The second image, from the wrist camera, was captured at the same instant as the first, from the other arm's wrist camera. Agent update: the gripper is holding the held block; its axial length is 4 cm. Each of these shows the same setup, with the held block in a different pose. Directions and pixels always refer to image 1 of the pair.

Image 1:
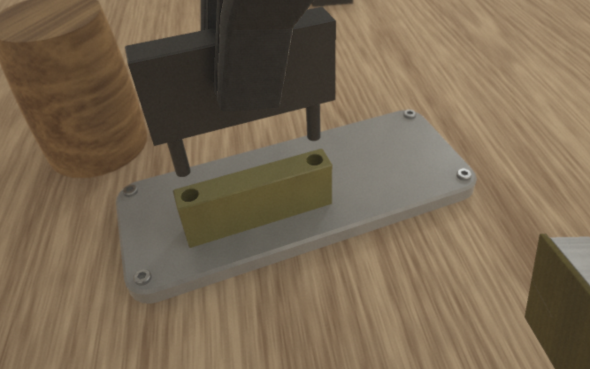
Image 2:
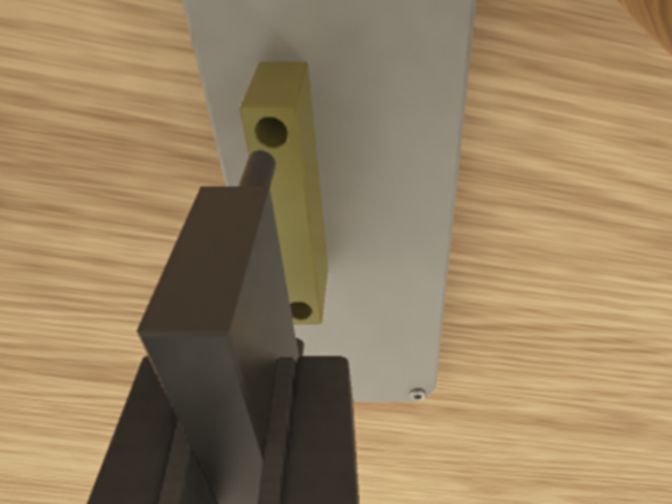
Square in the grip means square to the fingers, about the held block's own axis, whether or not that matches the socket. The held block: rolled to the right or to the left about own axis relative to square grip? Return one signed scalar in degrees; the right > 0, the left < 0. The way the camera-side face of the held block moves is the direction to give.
0

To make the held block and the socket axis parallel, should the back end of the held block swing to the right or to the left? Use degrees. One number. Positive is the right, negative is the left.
0

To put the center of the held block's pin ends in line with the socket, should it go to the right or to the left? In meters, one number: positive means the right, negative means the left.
0.0000

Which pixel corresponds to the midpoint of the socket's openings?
(254, 176)

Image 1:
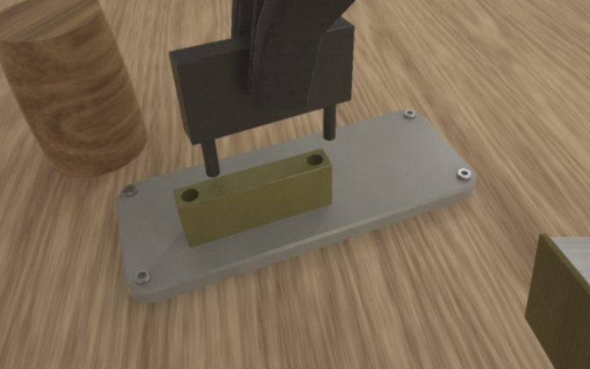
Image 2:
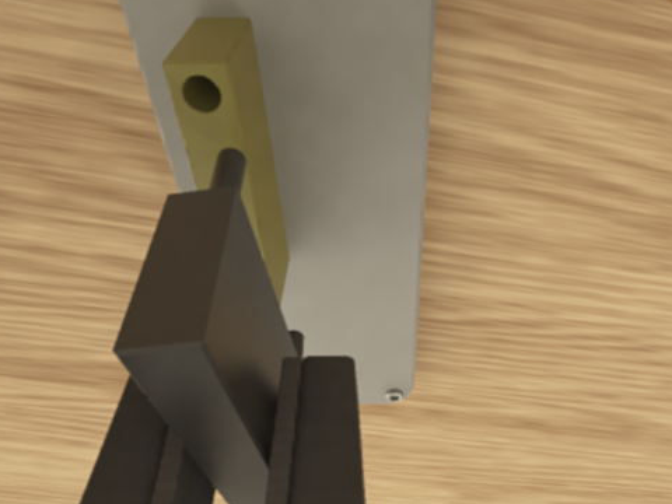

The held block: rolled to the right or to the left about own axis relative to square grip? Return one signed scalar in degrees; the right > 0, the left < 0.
6

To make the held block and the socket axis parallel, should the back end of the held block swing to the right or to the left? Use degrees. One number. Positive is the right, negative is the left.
-2

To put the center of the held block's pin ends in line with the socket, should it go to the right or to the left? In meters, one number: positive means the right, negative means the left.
-0.0068

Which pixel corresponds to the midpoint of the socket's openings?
(254, 176)

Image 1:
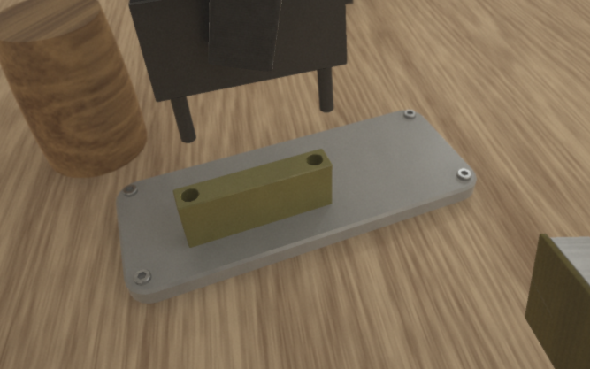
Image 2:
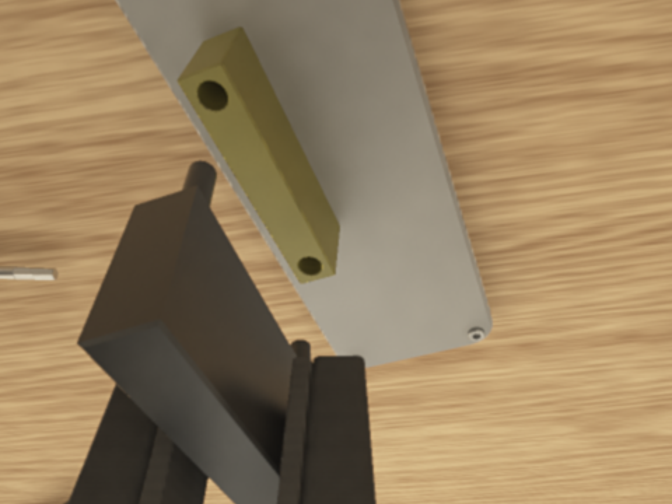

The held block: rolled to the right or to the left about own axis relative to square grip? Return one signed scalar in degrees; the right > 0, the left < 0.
15

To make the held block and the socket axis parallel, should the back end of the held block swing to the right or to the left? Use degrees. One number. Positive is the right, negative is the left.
1

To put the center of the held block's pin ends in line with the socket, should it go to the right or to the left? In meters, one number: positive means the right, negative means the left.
-0.0037

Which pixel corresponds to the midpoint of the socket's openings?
(254, 176)

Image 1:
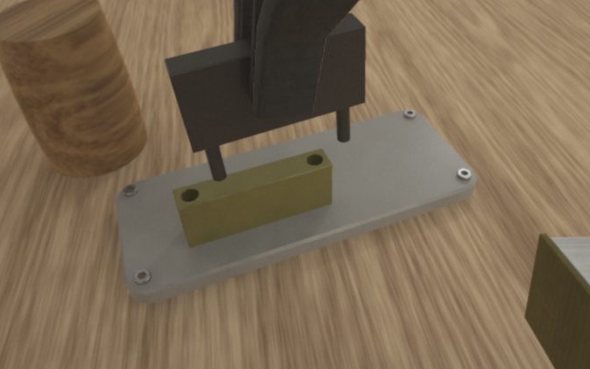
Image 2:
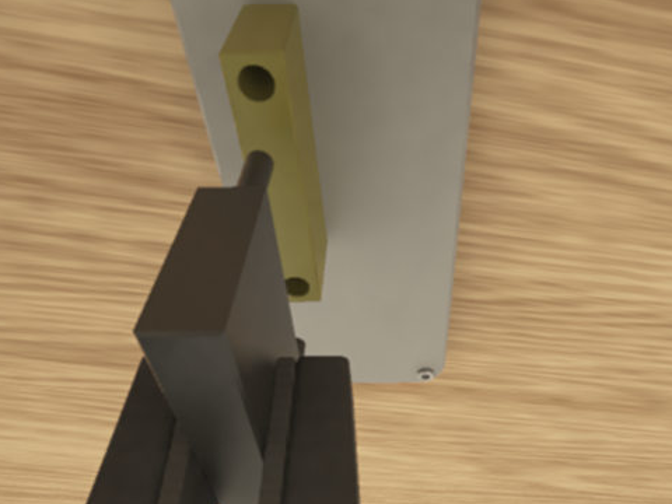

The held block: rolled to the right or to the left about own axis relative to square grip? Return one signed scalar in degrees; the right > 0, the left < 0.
1

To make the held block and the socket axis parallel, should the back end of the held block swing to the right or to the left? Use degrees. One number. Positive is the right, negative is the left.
2

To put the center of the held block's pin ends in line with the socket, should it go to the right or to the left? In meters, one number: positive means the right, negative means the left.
-0.0095

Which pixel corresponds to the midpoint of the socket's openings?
(254, 176)
